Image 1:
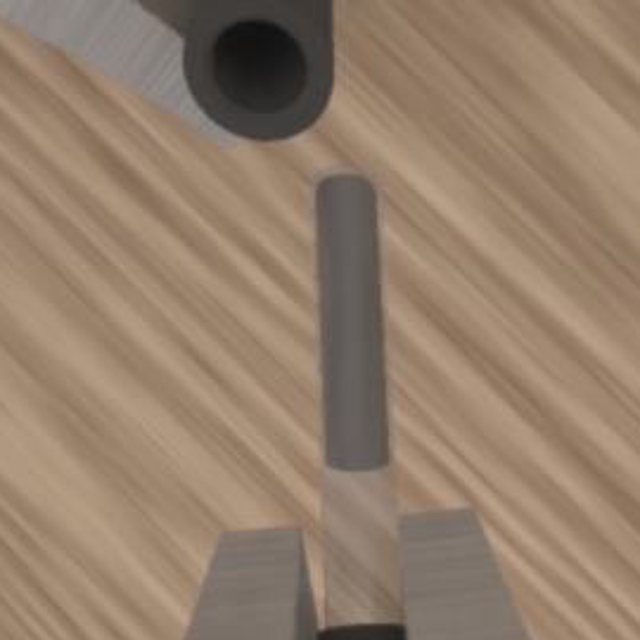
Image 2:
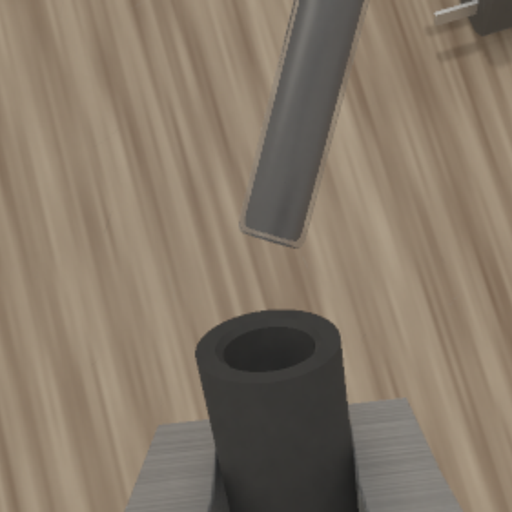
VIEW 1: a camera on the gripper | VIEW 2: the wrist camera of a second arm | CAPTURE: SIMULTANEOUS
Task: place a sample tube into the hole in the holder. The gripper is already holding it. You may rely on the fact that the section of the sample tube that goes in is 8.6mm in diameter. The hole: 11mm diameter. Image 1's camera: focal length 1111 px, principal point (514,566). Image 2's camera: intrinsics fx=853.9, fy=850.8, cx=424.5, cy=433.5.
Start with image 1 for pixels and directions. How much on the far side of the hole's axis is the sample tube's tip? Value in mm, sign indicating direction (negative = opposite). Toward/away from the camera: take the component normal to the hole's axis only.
9.2

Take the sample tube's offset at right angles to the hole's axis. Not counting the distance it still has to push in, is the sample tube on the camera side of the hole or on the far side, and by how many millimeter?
On the far side, 9.2 mm.

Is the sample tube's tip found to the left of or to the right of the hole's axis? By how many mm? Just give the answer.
10.2 mm right

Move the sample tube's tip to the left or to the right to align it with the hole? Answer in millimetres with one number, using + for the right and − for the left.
-10.2
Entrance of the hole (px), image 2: (268,343)

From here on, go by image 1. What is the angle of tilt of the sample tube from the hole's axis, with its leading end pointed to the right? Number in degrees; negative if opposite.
-3

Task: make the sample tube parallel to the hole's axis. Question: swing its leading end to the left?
No
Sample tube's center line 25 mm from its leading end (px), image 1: (354,379)
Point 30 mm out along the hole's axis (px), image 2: (225,81)
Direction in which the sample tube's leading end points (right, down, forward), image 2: [-0.29, 0.93, 0.21]
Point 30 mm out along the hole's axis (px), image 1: (249,206)

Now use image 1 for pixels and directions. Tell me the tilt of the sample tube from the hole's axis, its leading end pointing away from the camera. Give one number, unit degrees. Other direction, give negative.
-30

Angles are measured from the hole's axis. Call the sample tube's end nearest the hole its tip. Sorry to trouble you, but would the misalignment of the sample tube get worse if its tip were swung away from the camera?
No
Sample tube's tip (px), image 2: (269,240)
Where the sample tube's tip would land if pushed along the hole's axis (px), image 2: (277,291)
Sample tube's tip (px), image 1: (345,182)
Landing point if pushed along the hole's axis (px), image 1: (344,152)
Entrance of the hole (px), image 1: (259,71)
